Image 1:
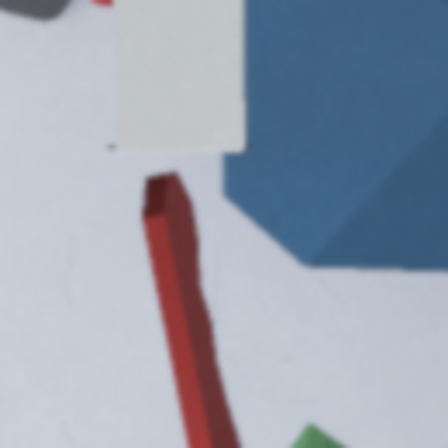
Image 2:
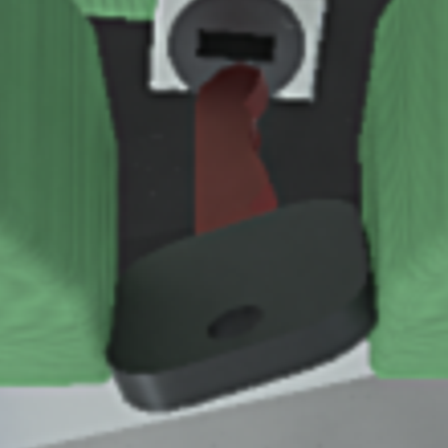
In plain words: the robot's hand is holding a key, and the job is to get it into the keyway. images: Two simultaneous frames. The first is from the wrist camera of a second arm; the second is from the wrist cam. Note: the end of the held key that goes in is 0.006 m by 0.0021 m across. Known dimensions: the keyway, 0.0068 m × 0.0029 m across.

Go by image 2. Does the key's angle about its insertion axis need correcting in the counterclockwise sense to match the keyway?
No.
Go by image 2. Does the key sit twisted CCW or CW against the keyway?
It sits twisted 25° CCW.
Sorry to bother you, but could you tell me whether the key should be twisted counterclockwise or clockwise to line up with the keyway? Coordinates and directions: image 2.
Clockwise
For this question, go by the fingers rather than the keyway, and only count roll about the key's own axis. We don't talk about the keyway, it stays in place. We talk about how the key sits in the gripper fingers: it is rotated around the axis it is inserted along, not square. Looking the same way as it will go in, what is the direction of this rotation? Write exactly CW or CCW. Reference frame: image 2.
CCW
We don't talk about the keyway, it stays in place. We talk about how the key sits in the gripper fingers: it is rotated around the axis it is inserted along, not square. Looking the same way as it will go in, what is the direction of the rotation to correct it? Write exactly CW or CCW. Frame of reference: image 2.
CW
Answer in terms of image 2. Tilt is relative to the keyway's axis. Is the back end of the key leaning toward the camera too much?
Yes
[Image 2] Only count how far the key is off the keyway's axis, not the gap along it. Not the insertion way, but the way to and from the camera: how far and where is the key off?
1.6 mm too far from the camera
